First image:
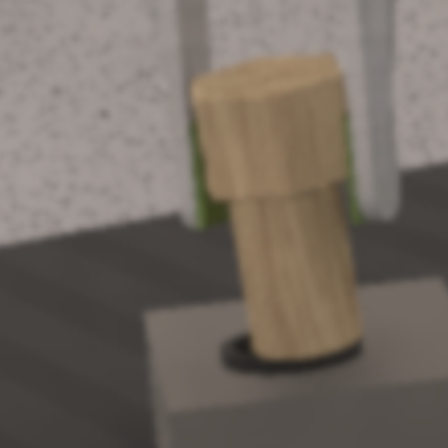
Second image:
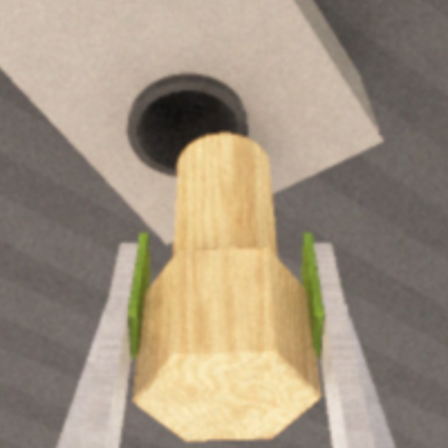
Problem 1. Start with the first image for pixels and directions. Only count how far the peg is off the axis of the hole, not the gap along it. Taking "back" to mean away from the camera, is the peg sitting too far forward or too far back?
too far forward
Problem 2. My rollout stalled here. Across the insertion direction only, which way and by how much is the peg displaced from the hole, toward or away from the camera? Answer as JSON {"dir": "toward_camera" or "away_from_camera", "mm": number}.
{"dir": "toward_camera", "mm": 11}
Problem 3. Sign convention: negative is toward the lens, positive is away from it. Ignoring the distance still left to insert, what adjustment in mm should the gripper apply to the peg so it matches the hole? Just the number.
11
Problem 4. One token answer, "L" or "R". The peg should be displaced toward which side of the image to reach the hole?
L
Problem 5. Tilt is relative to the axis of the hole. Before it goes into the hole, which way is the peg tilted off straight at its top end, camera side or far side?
Camera side
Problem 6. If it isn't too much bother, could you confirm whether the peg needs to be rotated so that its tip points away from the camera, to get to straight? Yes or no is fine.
No
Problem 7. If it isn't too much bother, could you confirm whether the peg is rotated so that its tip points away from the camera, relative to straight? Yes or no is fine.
Yes
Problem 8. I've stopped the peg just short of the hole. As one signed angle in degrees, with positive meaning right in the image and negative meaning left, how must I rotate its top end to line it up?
4°
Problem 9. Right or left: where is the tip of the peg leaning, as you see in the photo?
right
